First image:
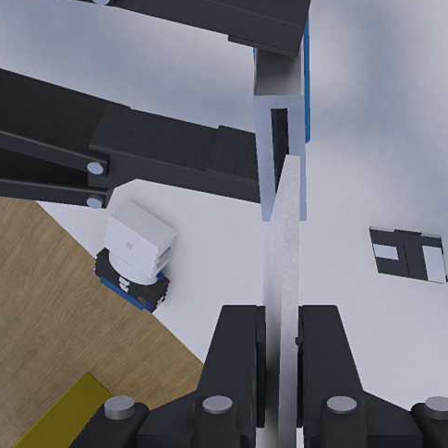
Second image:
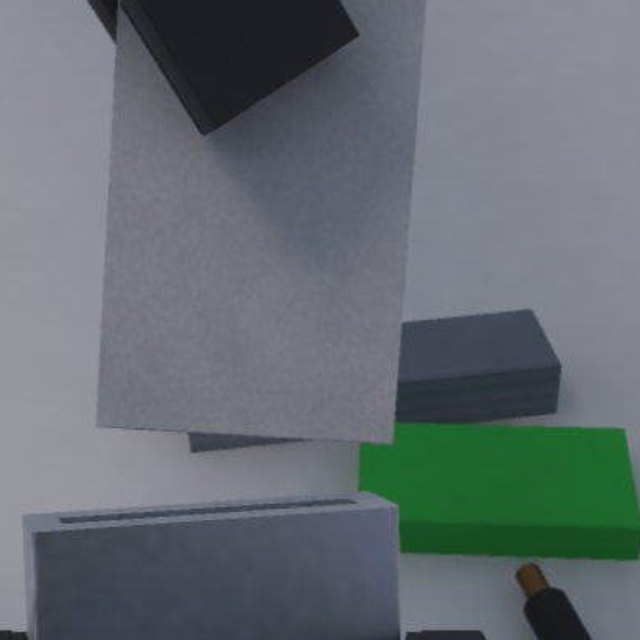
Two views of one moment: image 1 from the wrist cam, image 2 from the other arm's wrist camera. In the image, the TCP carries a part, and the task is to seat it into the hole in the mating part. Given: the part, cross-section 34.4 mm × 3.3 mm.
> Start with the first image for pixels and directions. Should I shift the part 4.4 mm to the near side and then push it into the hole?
No. Tilt the part's rear end 5 deg to the near side, pivoting on its leading end. Twist it 11 deg counterclockwise, as seen from its rear end. Then make that move, and slide it straight in.

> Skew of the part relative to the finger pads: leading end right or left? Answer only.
right

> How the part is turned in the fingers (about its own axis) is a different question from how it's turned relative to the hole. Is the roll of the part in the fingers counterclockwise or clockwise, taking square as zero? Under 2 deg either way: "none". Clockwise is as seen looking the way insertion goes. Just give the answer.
clockwise
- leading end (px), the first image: [281, 201]
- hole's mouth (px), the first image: [281, 163]
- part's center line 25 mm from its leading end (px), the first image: [278, 289]
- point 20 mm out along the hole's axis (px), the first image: [280, 224]
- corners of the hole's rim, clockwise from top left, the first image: [270, 108], [287, 108], [291, 211], [276, 211]
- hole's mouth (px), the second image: [209, 510]
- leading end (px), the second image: [244, 434]
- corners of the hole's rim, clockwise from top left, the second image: [58, 518], [347, 498], [357, 503], [62, 523]
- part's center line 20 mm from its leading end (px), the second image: [255, 262]
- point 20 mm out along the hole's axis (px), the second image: [204, 339]
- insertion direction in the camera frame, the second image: [0.03, 0.99, 0.12]
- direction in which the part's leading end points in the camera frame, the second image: [-0.06, 0.99, 0.12]
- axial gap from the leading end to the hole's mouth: 8.8 mm
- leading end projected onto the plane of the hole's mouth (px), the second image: [246, 508]
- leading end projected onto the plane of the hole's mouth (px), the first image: [281, 175]

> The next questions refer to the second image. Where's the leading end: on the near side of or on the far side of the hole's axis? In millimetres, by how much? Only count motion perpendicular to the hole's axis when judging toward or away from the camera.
far side, 0.9 mm

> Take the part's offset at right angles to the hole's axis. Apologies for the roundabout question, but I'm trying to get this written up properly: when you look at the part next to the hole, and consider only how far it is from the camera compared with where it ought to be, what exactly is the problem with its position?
It's too far from the camera
